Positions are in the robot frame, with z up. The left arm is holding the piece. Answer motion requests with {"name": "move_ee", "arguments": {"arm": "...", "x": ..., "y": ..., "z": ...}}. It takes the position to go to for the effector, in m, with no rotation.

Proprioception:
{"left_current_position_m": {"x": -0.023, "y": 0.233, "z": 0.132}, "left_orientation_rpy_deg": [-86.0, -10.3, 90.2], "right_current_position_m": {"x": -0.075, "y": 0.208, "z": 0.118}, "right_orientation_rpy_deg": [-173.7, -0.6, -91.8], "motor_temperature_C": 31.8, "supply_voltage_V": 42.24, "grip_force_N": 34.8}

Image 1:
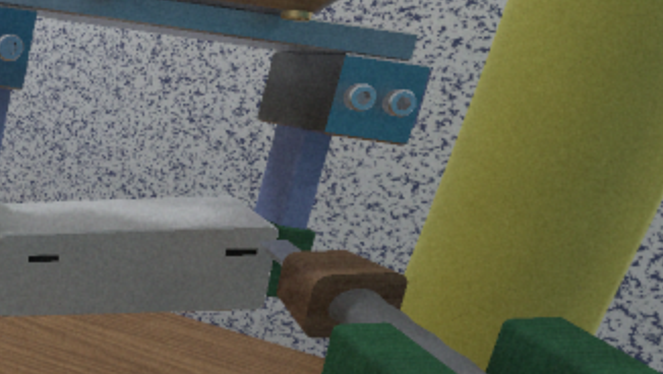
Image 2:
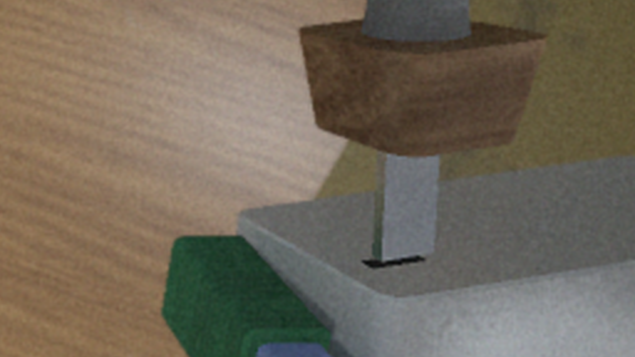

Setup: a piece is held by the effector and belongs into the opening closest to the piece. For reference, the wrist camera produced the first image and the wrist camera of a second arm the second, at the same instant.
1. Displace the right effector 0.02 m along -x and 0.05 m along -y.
{"name": "move_ee", "arguments": {"arm": "right", "x": -0.095, "y": 0.158, "z": 0.118}}
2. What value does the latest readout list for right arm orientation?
[-173.7, -0.6, -91.8]
